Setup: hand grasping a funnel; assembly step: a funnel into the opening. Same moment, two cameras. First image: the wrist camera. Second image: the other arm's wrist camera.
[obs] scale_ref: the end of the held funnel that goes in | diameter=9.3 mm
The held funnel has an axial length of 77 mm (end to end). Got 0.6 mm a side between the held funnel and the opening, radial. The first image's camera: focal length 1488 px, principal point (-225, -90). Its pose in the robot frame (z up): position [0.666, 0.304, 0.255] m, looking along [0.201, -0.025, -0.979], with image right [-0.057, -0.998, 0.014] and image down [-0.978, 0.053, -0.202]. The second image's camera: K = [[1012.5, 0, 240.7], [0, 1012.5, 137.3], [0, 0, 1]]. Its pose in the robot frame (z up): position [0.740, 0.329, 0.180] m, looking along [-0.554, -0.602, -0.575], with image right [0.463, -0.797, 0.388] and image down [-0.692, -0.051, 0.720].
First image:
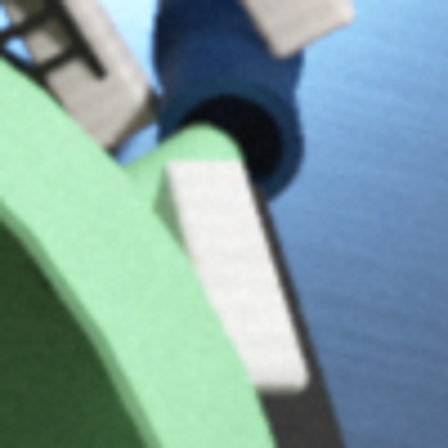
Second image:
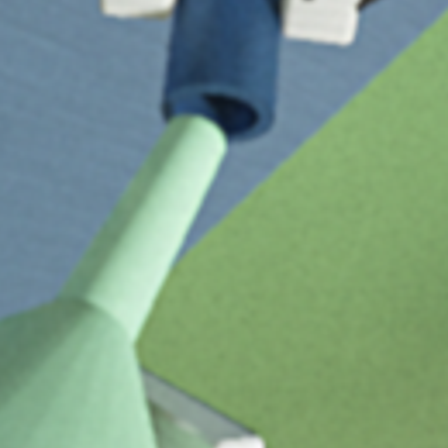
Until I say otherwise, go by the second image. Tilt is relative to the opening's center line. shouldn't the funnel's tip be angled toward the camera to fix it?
yes

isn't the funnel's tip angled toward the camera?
no

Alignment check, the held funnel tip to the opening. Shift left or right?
right

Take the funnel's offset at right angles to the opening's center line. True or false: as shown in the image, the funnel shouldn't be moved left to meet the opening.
True
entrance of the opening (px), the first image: (229, 144)
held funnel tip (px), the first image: (205, 164)
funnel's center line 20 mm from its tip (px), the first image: (117, 227)
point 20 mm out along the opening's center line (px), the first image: (231, 222)
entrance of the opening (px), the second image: (217, 115)
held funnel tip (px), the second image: (195, 138)
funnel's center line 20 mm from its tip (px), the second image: (125, 262)
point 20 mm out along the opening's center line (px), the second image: (202, 265)
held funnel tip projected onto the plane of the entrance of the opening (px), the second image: (198, 111)
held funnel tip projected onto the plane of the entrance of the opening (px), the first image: (205, 150)

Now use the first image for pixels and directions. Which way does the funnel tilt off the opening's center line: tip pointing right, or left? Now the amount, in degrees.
right, 21 degrees

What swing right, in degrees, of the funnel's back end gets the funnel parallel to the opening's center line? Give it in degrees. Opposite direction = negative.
21
